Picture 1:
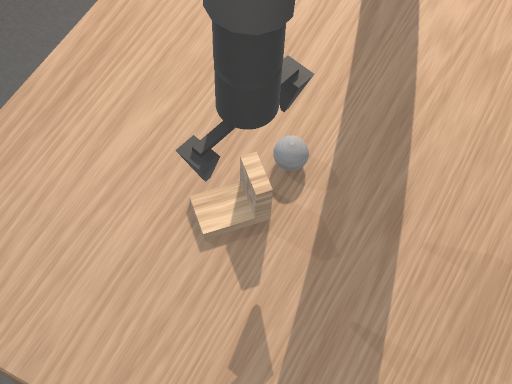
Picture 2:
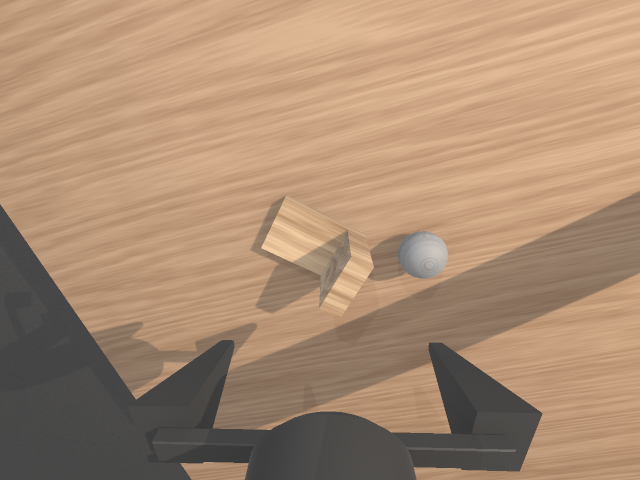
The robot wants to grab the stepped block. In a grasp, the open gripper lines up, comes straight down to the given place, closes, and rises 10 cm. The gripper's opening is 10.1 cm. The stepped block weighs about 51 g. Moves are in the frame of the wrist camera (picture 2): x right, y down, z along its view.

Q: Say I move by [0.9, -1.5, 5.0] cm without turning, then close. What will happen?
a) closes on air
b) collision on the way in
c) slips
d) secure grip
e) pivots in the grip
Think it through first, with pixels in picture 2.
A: Open fingertips: [267, 296] and [415, 297]
Their height above the table: 6.8 cm
Way in: clear.
Between the pads: nothing. They close 0.7 cm short of it.
Answer: a

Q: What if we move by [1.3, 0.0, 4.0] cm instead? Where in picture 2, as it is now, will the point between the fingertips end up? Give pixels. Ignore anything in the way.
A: [347, 323]

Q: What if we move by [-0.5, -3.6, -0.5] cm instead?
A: [321, 275]

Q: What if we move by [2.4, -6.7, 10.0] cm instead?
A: [354, 224]

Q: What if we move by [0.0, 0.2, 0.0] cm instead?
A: [330, 348]

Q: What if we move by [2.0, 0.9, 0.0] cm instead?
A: [368, 361]

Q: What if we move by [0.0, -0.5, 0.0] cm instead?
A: [330, 335]

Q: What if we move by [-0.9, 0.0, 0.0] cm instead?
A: [313, 344]

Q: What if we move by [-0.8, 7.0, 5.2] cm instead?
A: [316, 419]
